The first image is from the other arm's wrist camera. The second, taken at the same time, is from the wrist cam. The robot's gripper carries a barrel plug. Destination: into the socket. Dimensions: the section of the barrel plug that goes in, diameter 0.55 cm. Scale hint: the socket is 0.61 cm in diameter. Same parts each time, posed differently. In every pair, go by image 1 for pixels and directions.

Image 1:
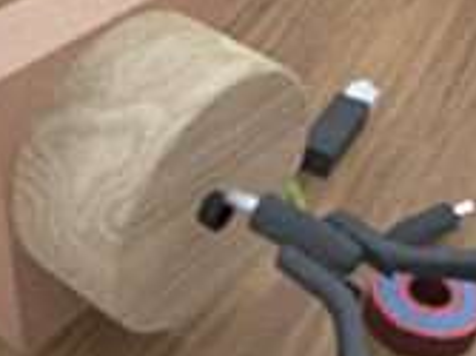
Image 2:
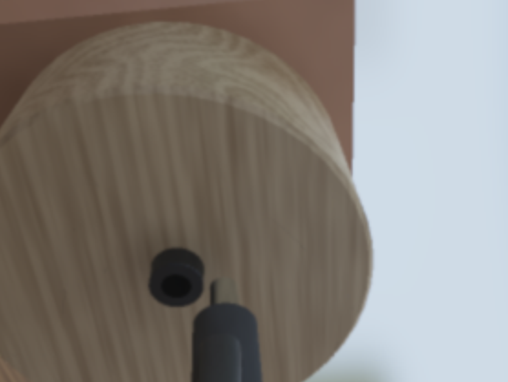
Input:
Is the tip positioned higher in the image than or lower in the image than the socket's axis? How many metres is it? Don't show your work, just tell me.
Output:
0.0061 m higher
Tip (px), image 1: (229, 193)
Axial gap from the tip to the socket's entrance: 0.0012 m

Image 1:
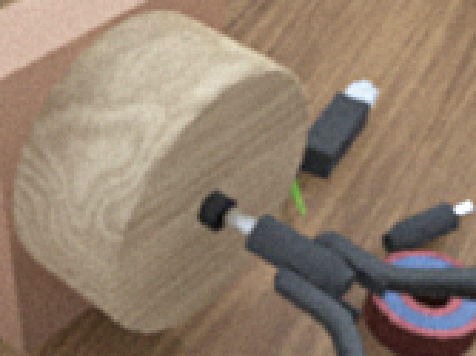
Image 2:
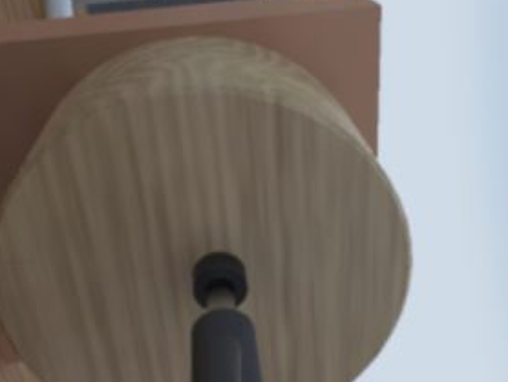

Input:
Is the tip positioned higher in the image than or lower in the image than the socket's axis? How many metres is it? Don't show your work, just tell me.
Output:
0.0009 m higher
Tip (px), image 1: (227, 214)
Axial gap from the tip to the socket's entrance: 0.0002 m

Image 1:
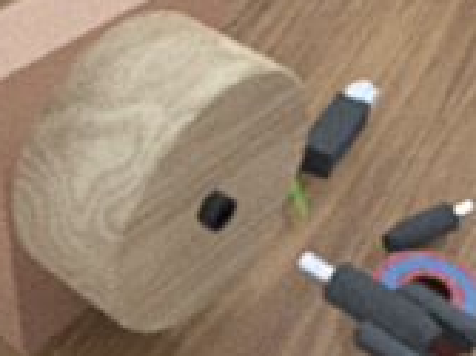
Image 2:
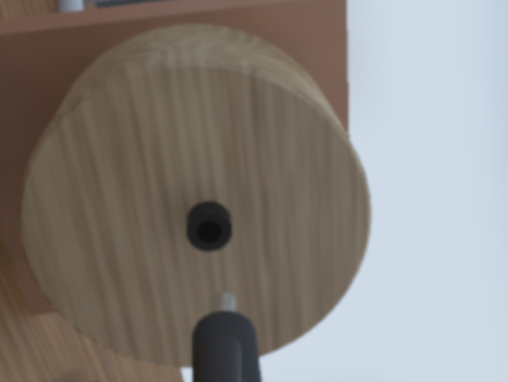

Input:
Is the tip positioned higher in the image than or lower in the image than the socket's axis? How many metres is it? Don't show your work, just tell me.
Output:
0.0014 m higher
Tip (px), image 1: (302, 259)
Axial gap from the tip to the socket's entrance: 0.0277 m

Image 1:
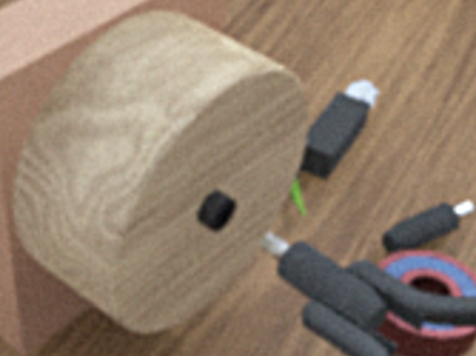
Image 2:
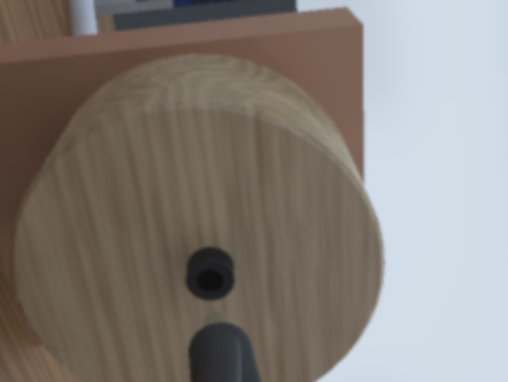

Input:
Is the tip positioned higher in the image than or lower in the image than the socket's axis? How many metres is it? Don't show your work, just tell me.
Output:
0.0006 m higher
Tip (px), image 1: (265, 239)
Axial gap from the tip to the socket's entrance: 0.0154 m

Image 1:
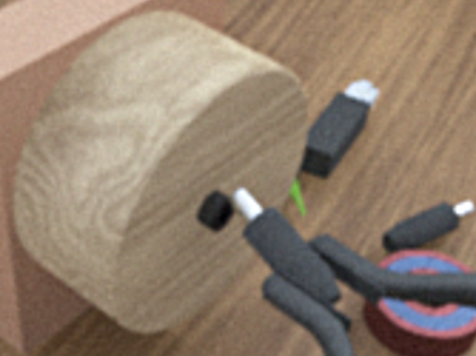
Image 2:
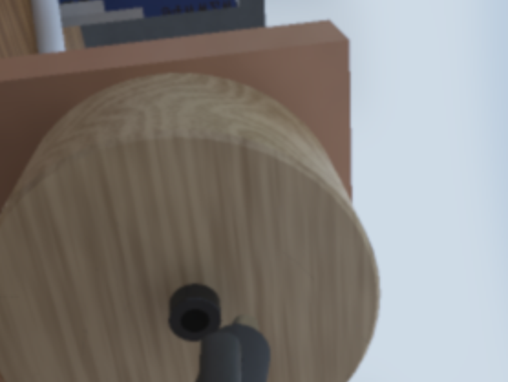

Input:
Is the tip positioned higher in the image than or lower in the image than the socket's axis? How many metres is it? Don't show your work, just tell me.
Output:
0.0069 m higher
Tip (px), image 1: (236, 194)
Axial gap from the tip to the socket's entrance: 0.0034 m
